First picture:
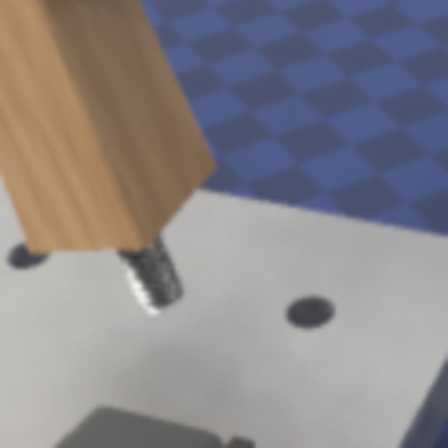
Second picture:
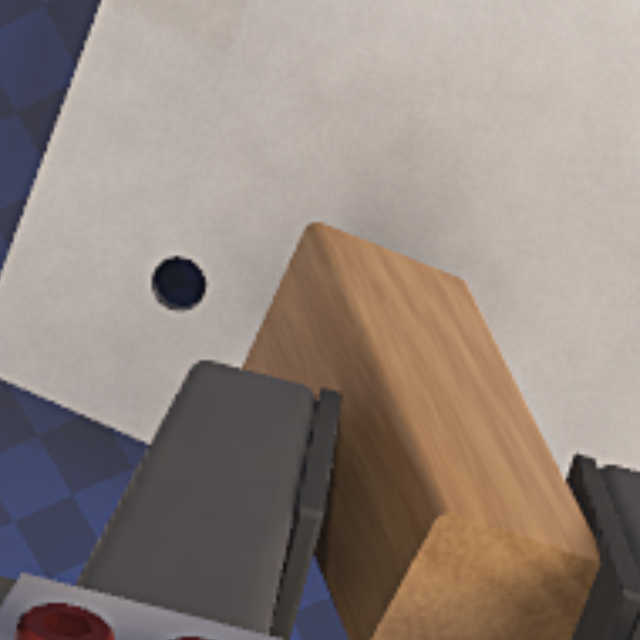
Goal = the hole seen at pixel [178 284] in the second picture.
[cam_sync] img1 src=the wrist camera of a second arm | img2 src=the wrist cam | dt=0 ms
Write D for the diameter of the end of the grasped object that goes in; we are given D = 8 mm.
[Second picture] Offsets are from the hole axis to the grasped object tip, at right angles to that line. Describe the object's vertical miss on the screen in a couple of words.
Too far up
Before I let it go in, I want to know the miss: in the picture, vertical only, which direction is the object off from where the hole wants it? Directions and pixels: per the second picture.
Up
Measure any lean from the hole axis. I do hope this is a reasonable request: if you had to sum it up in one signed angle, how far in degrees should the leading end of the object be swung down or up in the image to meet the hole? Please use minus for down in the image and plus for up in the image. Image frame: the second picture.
-7°
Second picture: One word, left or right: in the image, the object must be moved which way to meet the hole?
left
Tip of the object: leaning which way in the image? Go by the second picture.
Left
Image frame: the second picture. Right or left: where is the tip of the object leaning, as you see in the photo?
left
